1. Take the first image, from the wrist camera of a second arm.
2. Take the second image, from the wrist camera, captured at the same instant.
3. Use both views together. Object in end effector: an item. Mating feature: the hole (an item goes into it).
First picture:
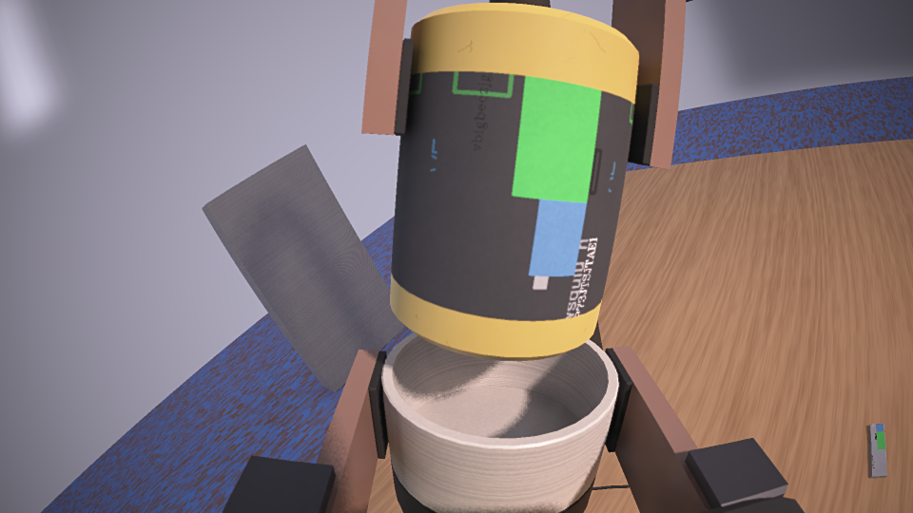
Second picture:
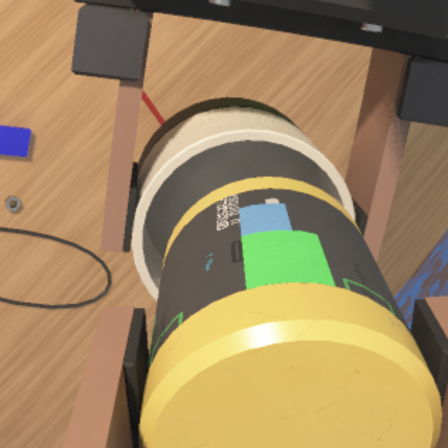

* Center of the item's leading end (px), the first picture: (492, 313)
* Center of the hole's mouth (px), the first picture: (500, 365)
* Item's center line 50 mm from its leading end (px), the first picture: (520, 85)
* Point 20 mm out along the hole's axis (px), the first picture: (504, 288)
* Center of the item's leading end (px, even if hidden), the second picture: (265, 268)
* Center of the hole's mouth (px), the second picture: (246, 240)
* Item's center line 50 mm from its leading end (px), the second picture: (287, 409)
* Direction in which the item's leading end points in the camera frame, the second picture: [-0.03, -0.29, 0.96]
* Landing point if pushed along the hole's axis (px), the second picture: (255, 244)
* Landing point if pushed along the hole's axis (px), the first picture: (490, 364)
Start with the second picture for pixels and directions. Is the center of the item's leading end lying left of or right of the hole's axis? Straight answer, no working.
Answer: Right
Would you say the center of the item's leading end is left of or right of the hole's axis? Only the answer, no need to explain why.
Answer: Right
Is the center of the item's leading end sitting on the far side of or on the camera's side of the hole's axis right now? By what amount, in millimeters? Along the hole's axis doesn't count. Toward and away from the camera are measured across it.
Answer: Far side, 2 mm
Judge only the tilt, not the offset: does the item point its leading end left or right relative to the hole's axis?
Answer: Right
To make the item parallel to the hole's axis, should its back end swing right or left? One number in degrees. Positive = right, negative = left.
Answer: 6
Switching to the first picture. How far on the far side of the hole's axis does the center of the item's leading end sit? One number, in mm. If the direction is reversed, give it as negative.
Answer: 1
